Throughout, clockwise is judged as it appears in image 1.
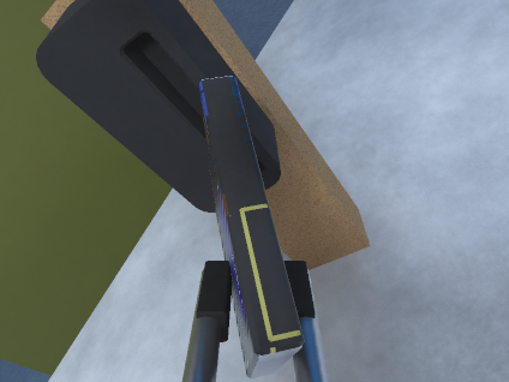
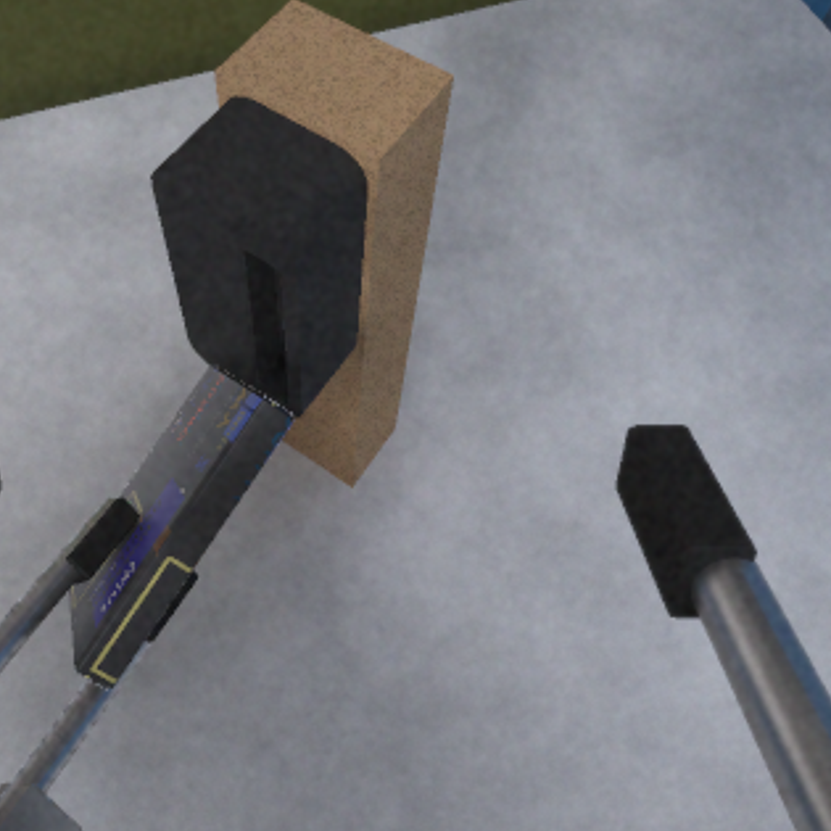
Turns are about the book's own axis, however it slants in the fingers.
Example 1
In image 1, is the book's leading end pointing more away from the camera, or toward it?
Away

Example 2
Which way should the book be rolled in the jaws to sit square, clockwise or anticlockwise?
Anticlockwise

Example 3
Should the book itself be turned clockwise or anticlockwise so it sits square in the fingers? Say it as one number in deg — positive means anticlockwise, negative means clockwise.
2
